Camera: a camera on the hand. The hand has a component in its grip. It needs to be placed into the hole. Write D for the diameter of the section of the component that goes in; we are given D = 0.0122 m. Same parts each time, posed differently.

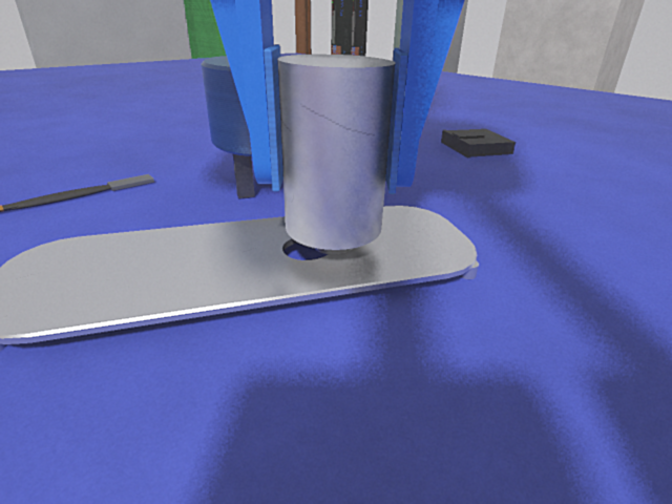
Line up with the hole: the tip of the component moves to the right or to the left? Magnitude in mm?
left, 7.4 mm

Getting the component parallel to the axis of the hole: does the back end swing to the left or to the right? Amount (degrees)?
0°

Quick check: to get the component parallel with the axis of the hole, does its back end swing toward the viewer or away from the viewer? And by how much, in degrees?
0°

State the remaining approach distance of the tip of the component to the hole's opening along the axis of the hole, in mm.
0.2 mm

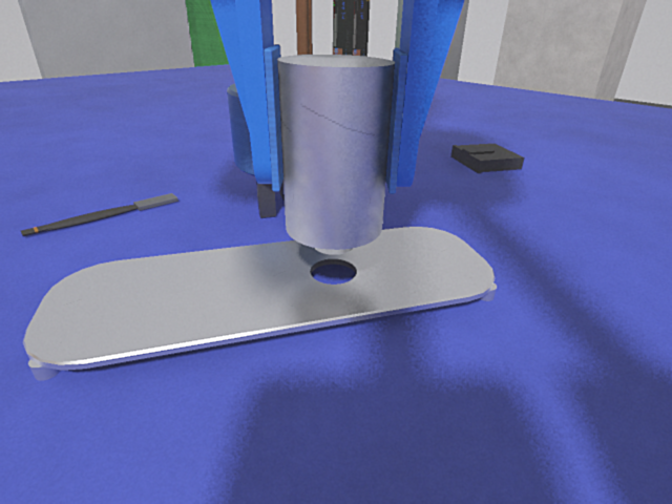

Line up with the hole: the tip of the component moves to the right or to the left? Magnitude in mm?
0.0 mm

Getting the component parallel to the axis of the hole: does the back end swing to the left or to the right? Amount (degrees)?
0°

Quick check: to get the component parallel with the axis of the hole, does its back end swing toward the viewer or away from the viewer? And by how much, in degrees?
0°

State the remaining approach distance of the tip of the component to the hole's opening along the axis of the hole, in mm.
9.0 mm
